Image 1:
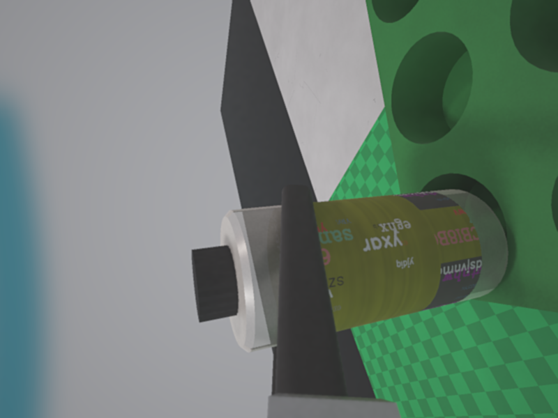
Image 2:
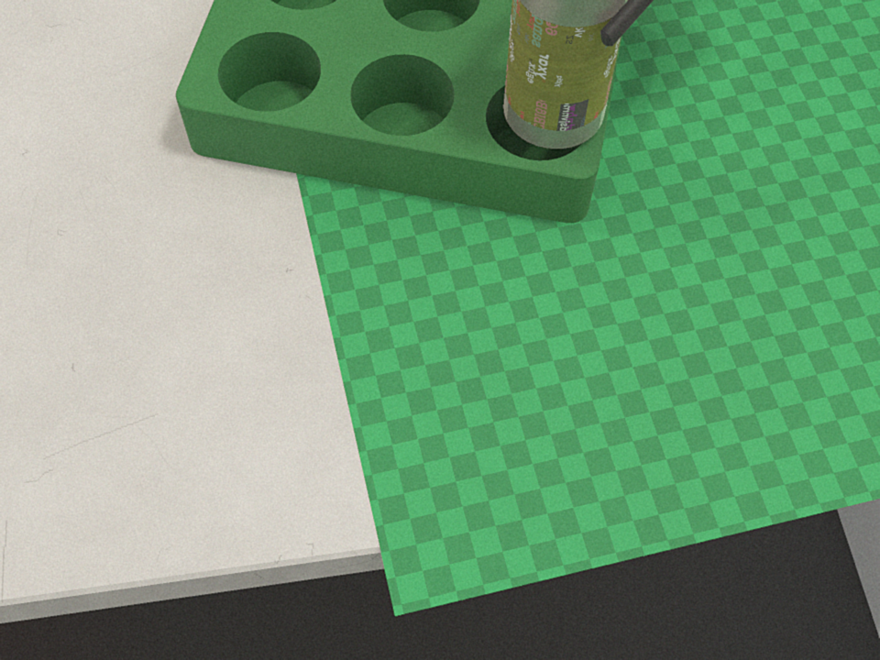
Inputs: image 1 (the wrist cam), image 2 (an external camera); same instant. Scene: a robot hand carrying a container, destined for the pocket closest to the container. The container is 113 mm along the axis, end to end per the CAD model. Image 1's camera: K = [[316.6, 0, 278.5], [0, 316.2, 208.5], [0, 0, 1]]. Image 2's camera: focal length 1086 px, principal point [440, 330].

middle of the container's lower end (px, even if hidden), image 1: [457, 242]
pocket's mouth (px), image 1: [452, 227]
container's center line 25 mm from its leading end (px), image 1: [411, 250]
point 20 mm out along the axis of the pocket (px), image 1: [417, 233]
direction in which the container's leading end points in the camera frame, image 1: [0.94, -0.09, 0.32]
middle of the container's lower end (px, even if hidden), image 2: [553, 110]
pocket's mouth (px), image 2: [538, 118]
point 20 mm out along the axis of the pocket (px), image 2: [542, 90]
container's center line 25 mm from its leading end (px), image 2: [558, 75]
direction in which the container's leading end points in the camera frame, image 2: [0.00, 0.47, 0.88]
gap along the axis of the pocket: 2.7 mm
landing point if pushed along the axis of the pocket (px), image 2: [553, 114]
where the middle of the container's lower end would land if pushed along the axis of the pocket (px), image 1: [461, 241]
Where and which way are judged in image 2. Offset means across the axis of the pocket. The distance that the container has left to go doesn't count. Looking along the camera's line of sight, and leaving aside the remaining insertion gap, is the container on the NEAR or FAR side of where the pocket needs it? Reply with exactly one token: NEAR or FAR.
FAR
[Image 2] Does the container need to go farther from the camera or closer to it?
Closer to the camera, by 3.4 mm.
